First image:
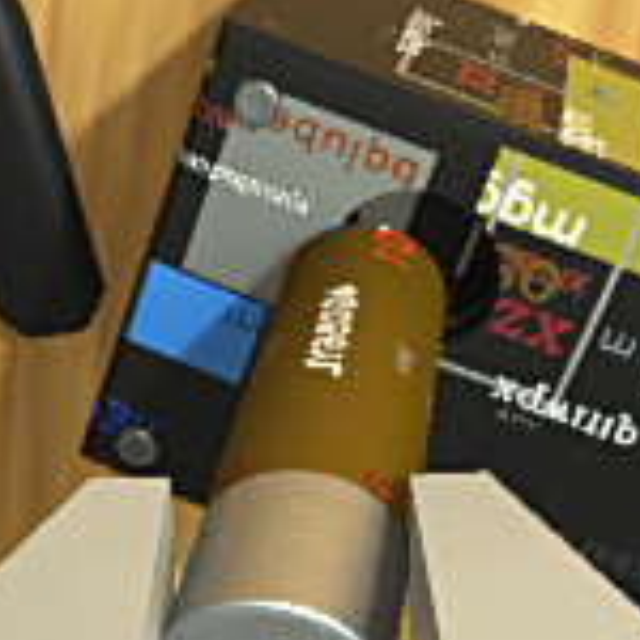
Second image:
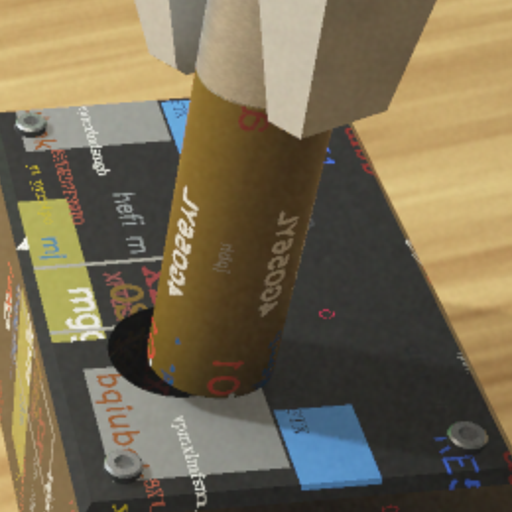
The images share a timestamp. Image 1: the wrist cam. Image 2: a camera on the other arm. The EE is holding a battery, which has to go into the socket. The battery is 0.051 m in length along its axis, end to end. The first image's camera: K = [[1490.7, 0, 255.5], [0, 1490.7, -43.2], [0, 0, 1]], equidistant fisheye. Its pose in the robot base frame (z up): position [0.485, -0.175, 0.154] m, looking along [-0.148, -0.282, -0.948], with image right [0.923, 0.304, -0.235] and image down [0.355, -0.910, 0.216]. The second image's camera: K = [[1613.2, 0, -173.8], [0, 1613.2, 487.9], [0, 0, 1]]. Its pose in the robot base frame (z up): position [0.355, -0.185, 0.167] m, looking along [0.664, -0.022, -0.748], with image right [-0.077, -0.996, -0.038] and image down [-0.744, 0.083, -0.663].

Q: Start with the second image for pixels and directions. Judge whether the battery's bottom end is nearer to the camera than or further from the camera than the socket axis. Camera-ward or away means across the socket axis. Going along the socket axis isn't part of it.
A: Nearer
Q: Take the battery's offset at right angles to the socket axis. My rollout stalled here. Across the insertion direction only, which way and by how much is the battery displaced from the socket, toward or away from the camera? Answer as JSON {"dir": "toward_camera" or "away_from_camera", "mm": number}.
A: {"dir": "toward_camera", "mm": 2.0}
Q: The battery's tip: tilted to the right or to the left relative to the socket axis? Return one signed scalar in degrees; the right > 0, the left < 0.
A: -0.6
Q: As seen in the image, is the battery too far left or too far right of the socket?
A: Too far right
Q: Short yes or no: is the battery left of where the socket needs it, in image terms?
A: No
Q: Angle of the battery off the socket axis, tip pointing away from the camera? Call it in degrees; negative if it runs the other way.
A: -5.0
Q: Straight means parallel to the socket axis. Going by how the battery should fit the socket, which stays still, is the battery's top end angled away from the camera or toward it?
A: The top end is angled 5.0 degrees away from the camera.
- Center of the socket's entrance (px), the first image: (413, 271)
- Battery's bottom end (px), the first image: (363, 293)
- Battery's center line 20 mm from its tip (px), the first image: (334, 420)
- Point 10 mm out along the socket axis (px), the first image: (396, 321)
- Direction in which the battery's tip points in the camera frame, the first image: [0.17, -0.28, 0.94]
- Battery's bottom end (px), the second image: (209, 360)
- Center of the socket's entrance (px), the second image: (174, 350)
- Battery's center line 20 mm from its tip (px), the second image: (240, 213)
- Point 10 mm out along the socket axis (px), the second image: (185, 285)
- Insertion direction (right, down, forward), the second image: [0.04, 0.66, 0.75]
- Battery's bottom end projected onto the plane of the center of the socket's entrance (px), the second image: (208, 368)
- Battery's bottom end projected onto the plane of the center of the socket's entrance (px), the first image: (366, 287)
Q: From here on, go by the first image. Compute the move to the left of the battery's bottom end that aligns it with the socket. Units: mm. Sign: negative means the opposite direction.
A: -3.4
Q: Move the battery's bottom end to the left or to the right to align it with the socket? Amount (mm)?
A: 3.4 mm right
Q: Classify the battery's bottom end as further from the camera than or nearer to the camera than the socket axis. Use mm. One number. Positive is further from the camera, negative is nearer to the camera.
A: 3.1
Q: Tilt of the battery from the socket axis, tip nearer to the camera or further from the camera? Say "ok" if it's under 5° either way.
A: ok
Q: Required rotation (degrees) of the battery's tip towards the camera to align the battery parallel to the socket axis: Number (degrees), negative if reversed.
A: -2.5
